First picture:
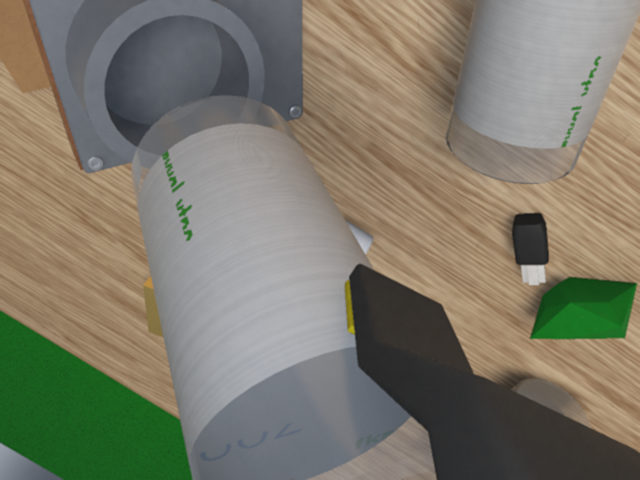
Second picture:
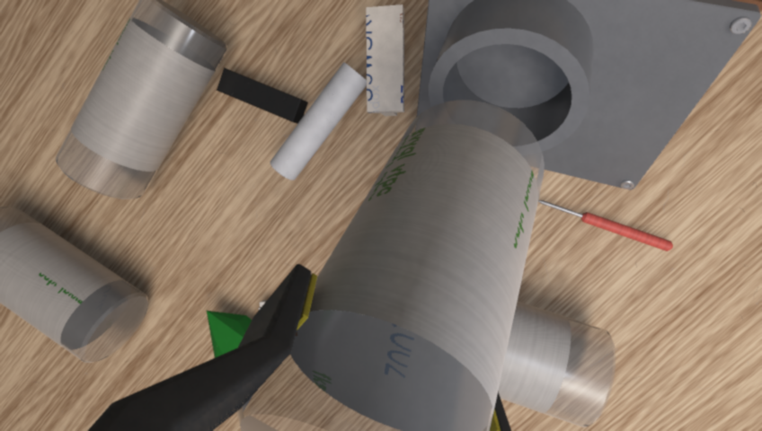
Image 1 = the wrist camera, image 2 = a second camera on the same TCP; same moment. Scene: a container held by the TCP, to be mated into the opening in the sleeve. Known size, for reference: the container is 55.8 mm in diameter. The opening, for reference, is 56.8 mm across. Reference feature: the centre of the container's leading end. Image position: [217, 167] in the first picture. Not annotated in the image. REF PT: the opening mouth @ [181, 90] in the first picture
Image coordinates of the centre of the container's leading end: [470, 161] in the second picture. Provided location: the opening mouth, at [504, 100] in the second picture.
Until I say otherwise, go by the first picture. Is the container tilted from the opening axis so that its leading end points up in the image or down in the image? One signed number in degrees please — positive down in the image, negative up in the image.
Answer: -4

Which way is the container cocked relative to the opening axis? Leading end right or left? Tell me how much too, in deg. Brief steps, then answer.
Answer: Leading end at [217, 167]
50 mm back along its center line: [258, 272]
If it were straight, that would be at [285, 256]
The difference has a component of 28.2 px left
At about 3.5 px/mm, that's 28.2 / 3.5 = 8.1 mm
Its rear end leans asin(8.1 / 50) = 9° that way, so its leading end points right
=> 9° right

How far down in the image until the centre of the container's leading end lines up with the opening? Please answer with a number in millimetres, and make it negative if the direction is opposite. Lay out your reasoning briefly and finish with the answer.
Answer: Leading end at [217, 167], opening at [181, 90]
Gap along the axis ≈ 45.2 mm
Pushed straight in, it lands at [174, 110]
Its miss has a component of 16.8 px down in the image
Scale that way ≈ 2.39 px/mm
Offset = 16.8 / 2.39 = 7.0 mm
=> -7.0

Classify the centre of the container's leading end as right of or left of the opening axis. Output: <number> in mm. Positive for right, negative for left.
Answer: -4.3
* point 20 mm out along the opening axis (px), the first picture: [199, 113]
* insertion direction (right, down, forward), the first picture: [-0.50, -0.57, 0.65]
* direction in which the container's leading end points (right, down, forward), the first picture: [-0.35, -0.66, 0.66]
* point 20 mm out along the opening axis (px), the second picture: [496, 130]
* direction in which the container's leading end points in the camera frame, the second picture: [0.36, -0.65, 0.66]
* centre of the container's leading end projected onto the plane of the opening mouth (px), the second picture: [490, 89]
